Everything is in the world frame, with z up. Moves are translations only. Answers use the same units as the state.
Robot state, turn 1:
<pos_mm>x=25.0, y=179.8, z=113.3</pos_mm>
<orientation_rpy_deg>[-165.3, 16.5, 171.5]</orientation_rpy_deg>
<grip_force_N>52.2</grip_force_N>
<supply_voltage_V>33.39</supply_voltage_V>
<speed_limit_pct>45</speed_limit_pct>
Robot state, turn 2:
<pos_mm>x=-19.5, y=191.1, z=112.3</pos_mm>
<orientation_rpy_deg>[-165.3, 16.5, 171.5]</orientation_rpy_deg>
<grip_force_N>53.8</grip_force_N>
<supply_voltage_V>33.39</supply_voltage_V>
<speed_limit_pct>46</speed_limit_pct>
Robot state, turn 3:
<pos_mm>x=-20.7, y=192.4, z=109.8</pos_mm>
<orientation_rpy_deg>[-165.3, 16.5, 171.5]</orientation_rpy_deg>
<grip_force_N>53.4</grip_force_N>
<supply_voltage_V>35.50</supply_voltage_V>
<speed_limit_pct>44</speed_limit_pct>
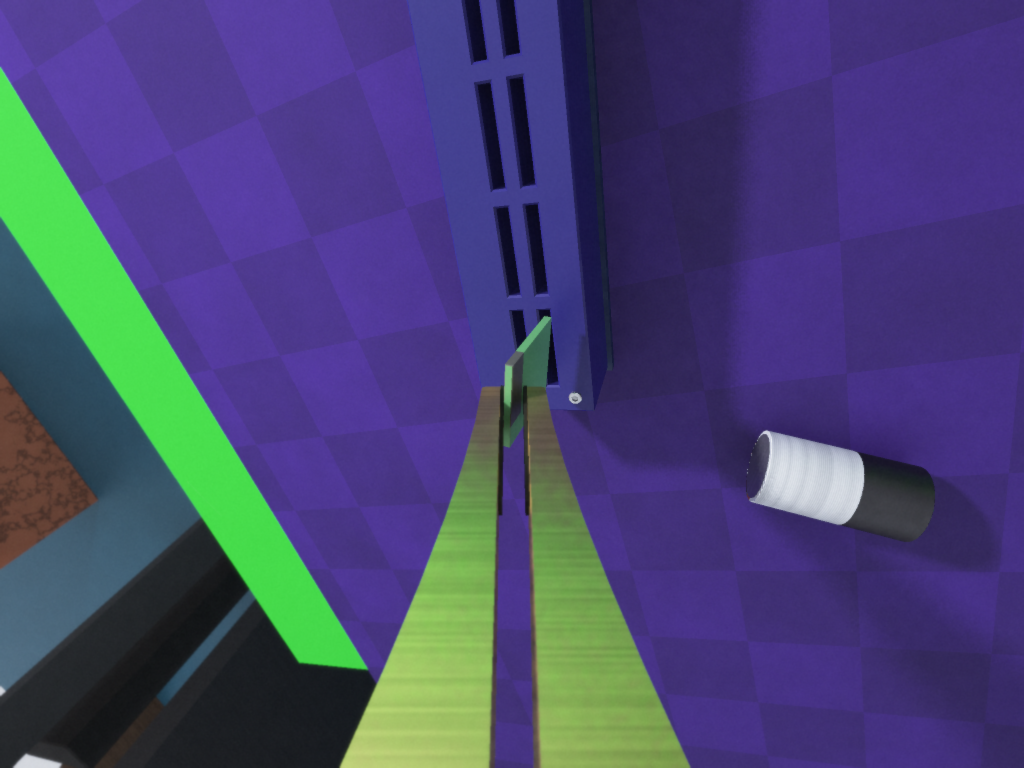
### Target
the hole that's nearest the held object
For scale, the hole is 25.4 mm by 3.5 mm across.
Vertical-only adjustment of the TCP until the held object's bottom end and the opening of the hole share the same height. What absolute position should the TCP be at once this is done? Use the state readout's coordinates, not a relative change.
x=-20.7, y=192.4, z=102.9

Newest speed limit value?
44%
